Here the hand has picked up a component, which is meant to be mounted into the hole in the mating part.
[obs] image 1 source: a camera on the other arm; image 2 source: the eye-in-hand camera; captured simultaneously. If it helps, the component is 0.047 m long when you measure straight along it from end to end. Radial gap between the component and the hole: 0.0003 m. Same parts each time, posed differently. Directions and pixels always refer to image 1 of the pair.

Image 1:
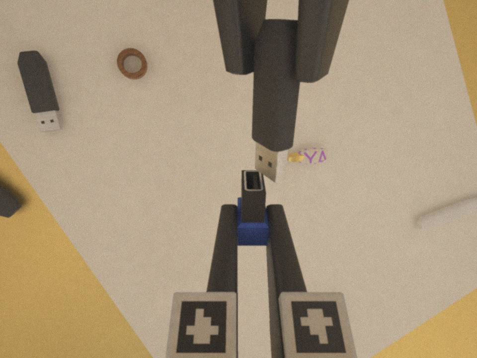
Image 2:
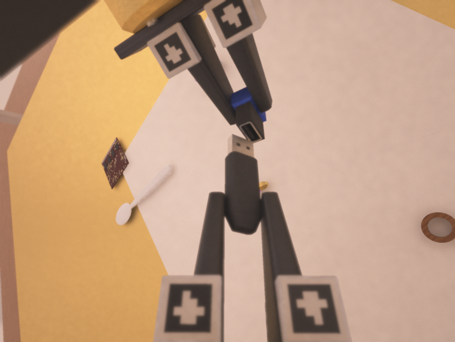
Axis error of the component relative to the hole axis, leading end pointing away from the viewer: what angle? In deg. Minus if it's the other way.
0

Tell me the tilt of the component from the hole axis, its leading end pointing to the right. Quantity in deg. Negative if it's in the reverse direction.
0
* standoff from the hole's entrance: 2.5 mm

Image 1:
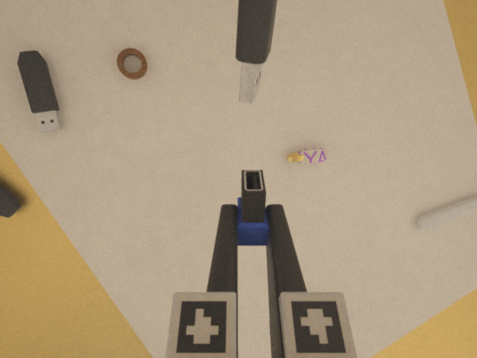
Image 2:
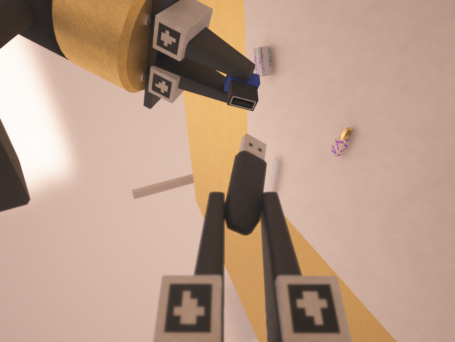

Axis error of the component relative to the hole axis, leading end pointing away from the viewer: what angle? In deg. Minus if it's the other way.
9

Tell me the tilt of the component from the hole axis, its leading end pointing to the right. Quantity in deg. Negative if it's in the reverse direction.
-4
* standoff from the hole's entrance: 29.0 mm

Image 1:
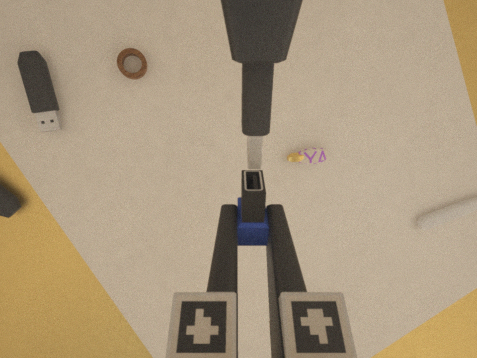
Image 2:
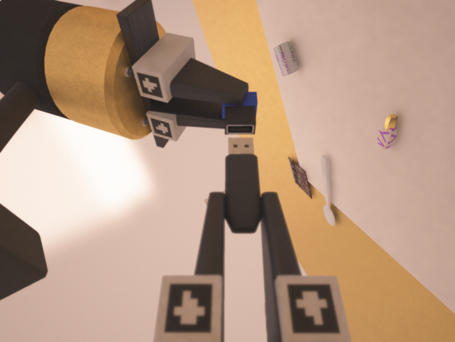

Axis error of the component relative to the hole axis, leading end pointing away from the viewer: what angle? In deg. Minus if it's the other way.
0

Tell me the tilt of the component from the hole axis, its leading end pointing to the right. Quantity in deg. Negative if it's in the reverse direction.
0
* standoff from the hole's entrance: 7.6 mm

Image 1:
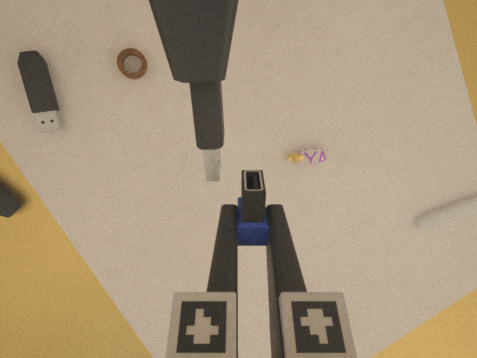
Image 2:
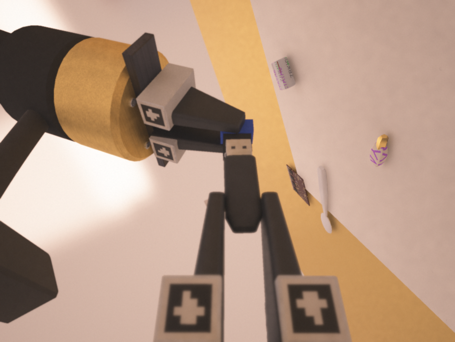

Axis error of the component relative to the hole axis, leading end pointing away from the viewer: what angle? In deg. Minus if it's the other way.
-2

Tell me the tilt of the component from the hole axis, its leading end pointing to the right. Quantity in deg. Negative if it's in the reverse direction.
2
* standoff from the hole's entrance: 2.7 mm
